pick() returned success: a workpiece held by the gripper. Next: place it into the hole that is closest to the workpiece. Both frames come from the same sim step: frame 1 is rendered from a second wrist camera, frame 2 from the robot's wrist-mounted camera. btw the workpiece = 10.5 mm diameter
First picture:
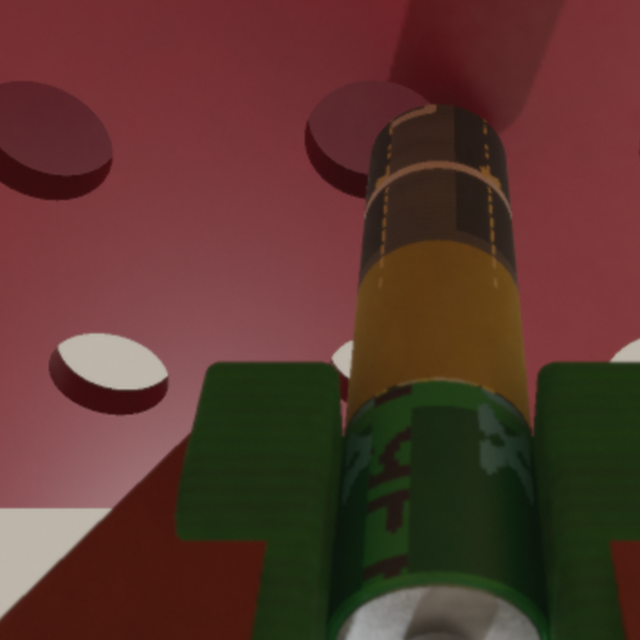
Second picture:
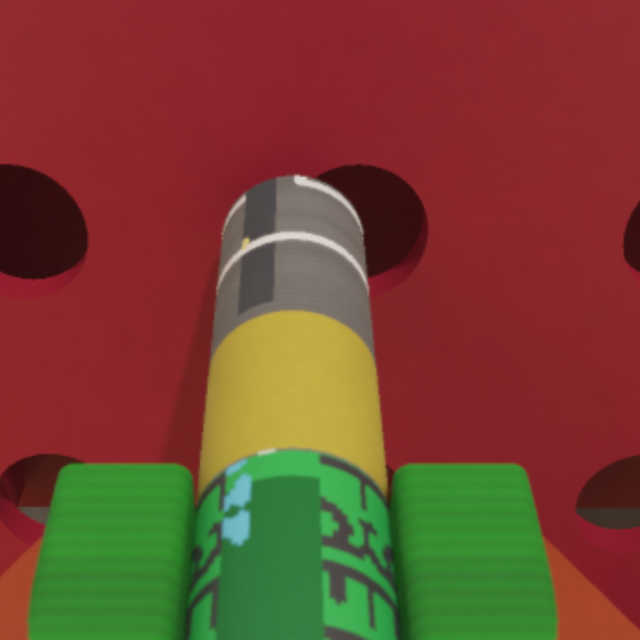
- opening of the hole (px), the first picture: (375, 142)
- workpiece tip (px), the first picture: (438, 163)
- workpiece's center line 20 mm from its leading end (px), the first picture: (438, 326)
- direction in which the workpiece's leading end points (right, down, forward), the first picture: [0.00, -0.63, 0.77]
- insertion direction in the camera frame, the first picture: [0.00, -0.70, 0.72]
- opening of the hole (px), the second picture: (355, 234)
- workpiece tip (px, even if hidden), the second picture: (292, 238)
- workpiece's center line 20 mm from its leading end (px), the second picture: (292, 400)
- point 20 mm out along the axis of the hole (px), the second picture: (370, 368)
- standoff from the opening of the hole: 2.0 mm
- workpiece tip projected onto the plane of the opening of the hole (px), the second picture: (292, 227)
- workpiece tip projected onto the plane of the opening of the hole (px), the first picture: (438, 148)

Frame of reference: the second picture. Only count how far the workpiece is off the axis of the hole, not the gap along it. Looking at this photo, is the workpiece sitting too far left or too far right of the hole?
It's sitting too far left.

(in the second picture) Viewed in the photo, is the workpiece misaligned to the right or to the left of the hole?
Left

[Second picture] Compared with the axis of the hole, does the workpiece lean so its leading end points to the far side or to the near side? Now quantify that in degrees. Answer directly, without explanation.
near side, 5°

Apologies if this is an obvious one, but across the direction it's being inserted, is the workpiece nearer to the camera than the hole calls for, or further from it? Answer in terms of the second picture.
nearer

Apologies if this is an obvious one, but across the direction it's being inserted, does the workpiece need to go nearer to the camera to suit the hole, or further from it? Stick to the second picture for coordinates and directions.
further

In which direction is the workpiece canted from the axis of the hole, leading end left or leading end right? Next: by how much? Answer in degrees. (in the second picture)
0°

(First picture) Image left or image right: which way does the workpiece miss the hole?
Image right

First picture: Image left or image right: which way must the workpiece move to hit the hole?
Image left
